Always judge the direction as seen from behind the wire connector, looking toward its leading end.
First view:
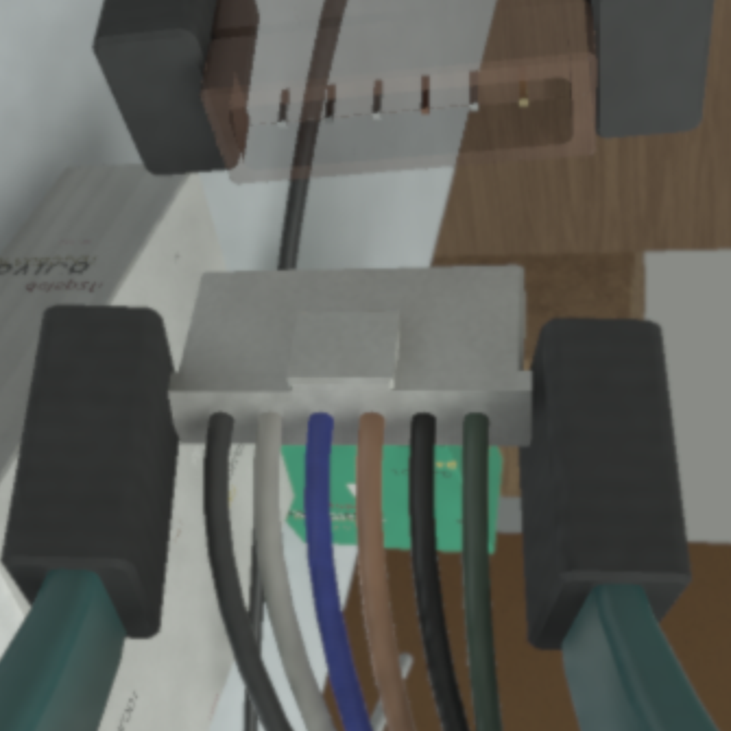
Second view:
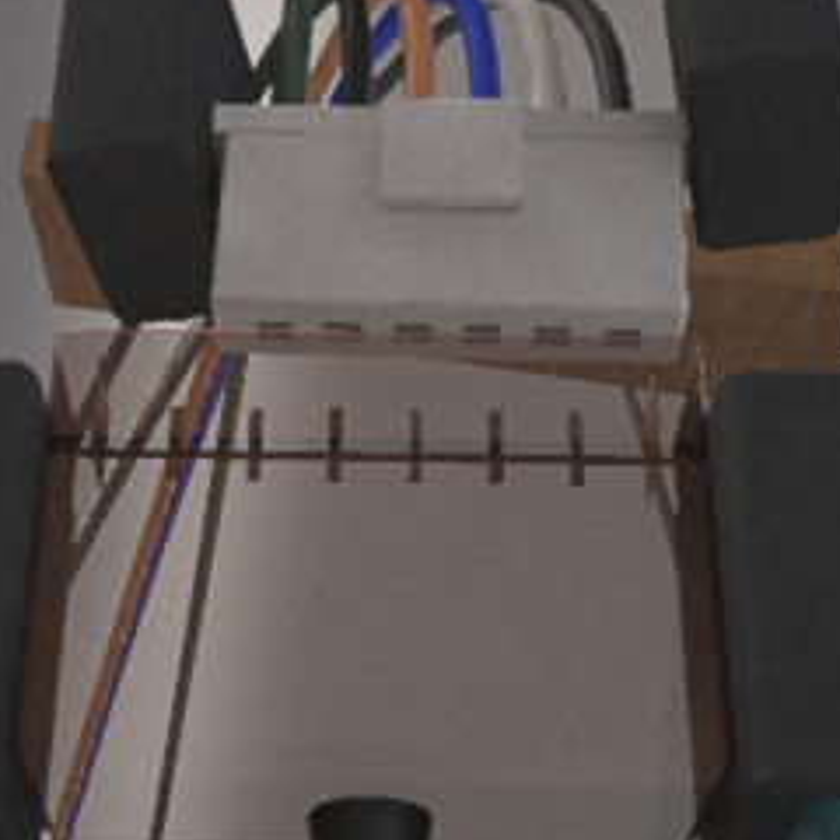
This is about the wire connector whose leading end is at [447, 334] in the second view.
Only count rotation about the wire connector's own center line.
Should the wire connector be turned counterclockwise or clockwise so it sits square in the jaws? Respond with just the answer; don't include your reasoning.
Clockwise

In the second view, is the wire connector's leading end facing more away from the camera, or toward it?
Toward
